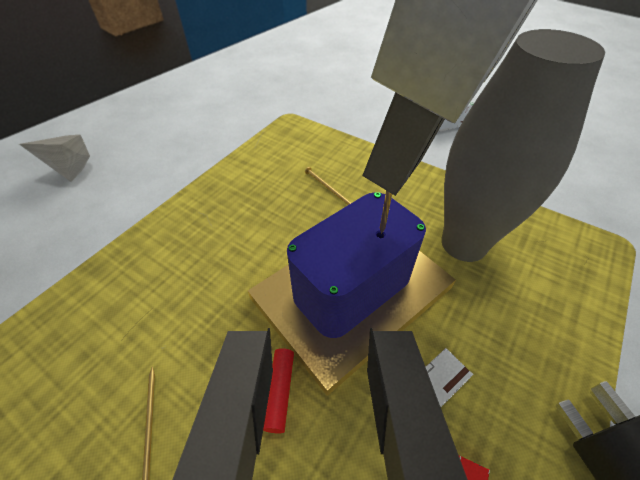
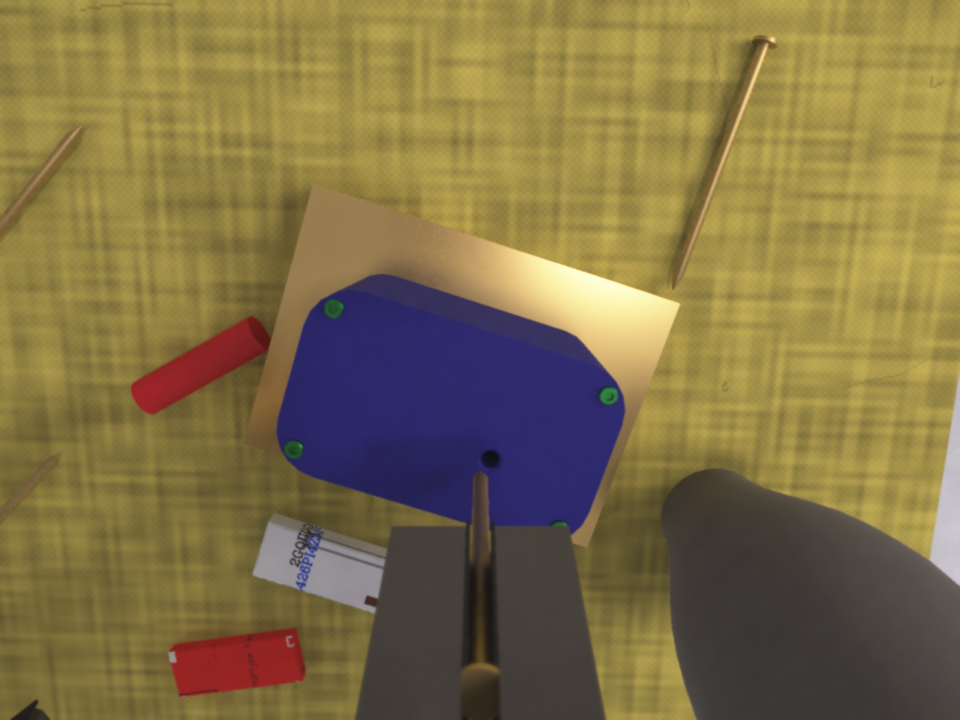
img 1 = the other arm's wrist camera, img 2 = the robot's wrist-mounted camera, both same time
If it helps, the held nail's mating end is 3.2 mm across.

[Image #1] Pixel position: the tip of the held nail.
(381, 233)
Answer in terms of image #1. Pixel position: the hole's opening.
(380, 234)
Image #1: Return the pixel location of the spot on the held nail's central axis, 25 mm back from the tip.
(387, 199)
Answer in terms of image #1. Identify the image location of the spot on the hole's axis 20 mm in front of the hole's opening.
(385, 208)
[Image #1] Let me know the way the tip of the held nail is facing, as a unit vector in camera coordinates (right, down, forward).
[0.01, 0.64, 0.77]
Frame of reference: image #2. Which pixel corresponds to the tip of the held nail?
(480, 471)
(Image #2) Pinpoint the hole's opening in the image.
(490, 460)
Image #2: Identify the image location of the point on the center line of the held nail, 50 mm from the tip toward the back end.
(480, 591)
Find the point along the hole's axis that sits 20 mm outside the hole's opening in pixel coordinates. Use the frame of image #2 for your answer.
(491, 495)
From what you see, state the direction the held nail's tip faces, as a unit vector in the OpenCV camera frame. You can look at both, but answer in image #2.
[0.00, -0.19, 0.98]
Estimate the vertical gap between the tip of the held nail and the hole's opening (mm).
3.8 mm
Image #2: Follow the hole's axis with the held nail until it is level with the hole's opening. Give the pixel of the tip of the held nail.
(480, 465)
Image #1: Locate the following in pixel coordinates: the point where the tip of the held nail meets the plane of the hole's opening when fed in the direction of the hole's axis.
(380, 237)
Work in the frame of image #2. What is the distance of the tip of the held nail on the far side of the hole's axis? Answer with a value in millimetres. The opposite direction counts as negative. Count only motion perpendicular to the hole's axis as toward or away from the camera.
1.2
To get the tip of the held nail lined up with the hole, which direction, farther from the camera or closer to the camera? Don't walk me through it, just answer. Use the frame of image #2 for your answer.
closer
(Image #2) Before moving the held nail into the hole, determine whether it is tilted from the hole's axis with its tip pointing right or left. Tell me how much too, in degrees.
0°
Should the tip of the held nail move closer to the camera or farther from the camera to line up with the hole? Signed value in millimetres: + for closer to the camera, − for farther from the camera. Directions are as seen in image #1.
-2.5
